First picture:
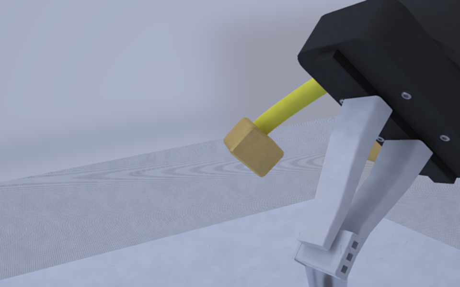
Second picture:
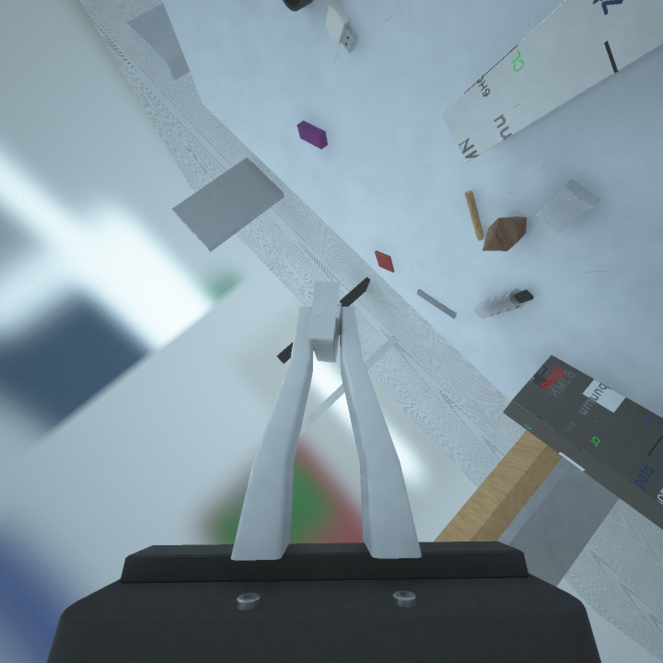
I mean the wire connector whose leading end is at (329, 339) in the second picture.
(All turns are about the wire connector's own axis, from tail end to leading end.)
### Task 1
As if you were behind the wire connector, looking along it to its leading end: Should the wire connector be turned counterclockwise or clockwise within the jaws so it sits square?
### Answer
counterclockwise

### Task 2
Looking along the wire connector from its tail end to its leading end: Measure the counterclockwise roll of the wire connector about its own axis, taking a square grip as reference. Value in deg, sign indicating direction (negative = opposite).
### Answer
-7

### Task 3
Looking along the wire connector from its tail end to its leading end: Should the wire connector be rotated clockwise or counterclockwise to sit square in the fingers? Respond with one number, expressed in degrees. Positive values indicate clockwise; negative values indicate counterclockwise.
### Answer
-7

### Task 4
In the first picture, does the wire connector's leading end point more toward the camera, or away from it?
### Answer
toward
